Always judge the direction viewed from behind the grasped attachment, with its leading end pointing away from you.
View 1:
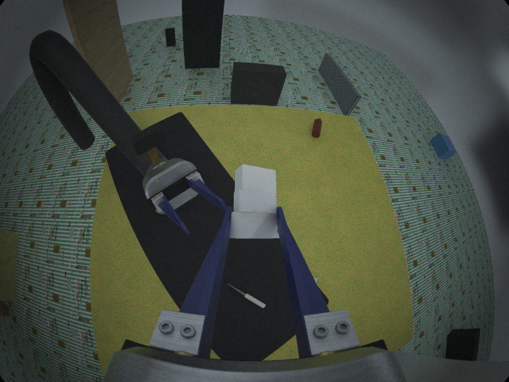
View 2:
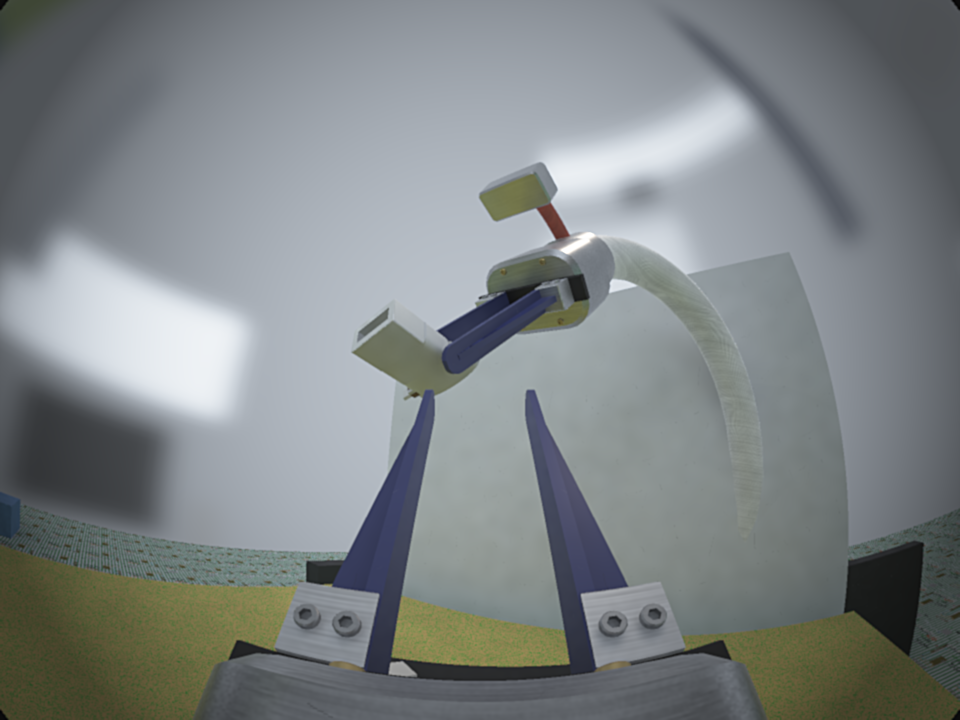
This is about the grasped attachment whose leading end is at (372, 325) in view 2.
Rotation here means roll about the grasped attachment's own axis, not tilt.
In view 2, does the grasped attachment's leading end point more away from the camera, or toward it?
toward
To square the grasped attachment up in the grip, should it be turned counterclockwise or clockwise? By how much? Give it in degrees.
counterclockwise, 27.6°
